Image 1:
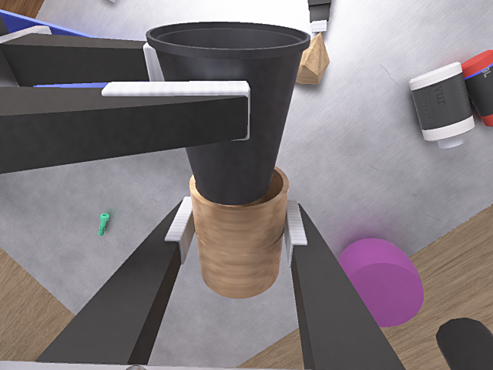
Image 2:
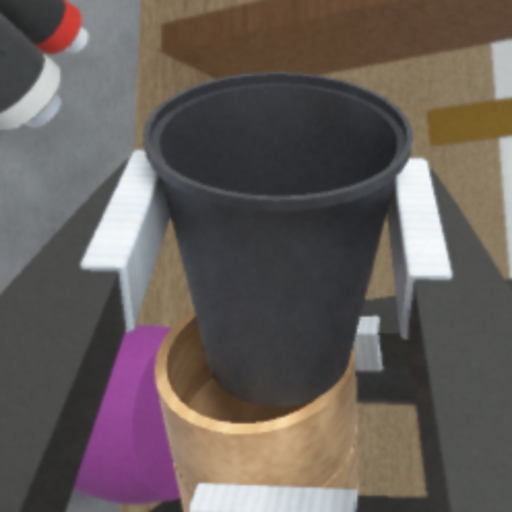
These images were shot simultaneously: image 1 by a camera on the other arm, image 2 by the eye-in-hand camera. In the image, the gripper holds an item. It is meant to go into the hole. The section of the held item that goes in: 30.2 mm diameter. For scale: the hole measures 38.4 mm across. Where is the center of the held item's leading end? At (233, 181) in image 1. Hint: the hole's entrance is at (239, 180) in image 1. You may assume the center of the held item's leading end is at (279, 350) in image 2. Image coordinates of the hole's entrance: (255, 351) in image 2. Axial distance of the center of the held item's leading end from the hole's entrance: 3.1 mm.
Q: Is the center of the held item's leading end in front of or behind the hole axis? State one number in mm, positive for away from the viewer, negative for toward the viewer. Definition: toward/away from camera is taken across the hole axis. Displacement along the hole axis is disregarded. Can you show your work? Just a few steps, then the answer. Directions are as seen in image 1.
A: Image 1: tip at (233, 181), hole at (239, 180)
Image 2: tip at (279, 350), hole at (255, 351)
Let g be the gap along the axis, d the offset away from image 1's camera, and s the offset to the right in image 1
s ≈ -2.5 mm
In image 1 it looks -0.4 mm out along the axis: 0.85 g + 0.53 d + 0.01 s = -0.4
In image 2 it looks 4.9 mm across the axis (right is positive): -0.97 d + 0.24 s = 4.9
Solving: g = 3.1 mm, d = -5.7 mm
Answer: -5.7

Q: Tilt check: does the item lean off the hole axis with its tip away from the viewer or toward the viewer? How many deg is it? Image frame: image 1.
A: 4° away

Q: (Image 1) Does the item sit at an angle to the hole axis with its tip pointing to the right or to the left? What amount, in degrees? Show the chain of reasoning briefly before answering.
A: Tip at (233, 181)
50 mm back along its center line: (230, 47)
If it were straight, that would be at (231, 45)
The difference has a component of 0.4 px to the left
At about 3.28 px/mm, that's 0.4 / 3.28 = 0.1 mm
Its back end leans asin(0.1 / 50) = 0° that way
Answer: 0°
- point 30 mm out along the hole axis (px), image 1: (239, 112)
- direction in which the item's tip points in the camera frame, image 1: [-0.03, 0.79, 0.62]
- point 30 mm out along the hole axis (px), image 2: (242, 240)
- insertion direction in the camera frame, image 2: [0.03, 0.87, 0.49]
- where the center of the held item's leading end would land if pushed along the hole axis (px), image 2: (280, 360)
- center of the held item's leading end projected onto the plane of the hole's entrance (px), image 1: (233, 187)

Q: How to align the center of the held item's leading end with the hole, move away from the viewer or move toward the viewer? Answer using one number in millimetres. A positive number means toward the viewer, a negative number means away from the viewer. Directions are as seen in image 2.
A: -3.7

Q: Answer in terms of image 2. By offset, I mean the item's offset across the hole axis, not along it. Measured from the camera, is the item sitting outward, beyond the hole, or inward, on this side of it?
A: Inward
